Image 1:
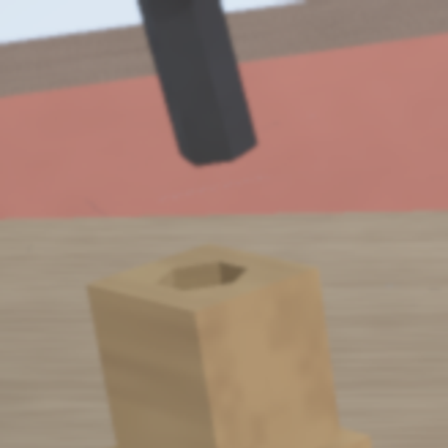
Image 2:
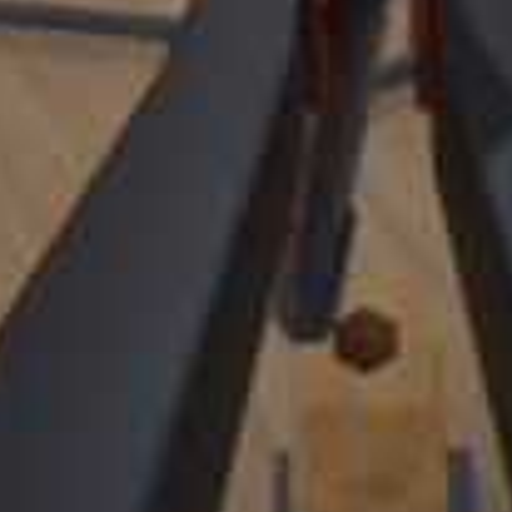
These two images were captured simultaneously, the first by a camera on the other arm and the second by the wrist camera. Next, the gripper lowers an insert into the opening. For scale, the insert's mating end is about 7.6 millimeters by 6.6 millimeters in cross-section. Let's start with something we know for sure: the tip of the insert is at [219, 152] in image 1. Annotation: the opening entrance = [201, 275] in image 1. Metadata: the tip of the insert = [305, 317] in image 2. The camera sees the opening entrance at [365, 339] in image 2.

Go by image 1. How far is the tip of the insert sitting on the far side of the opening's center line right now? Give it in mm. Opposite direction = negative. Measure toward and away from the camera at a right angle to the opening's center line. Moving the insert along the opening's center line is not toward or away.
6.3
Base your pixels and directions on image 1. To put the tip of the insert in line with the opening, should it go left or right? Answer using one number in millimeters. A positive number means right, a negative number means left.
-3.4
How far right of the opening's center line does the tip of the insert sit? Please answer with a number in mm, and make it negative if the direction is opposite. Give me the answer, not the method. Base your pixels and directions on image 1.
3.4
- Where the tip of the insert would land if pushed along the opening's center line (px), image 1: [235, 253]
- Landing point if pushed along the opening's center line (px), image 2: [309, 364]
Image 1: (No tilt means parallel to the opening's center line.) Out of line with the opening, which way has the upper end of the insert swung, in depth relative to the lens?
Toward the lens
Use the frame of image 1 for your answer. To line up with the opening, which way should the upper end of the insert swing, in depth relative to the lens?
Away from the lens
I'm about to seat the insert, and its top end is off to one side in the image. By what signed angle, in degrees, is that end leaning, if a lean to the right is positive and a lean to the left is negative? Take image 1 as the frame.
-6°
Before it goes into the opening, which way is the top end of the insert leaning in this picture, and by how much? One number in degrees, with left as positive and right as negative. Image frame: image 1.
6°
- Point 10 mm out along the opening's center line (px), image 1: [184, 168]
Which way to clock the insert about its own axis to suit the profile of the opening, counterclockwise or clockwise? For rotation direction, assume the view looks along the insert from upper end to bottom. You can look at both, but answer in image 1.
Counterclockwise
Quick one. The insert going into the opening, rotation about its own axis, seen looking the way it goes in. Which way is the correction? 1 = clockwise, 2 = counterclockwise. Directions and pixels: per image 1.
2
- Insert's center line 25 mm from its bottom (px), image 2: [329, 180]
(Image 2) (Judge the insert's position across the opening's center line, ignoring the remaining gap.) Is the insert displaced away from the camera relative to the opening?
No
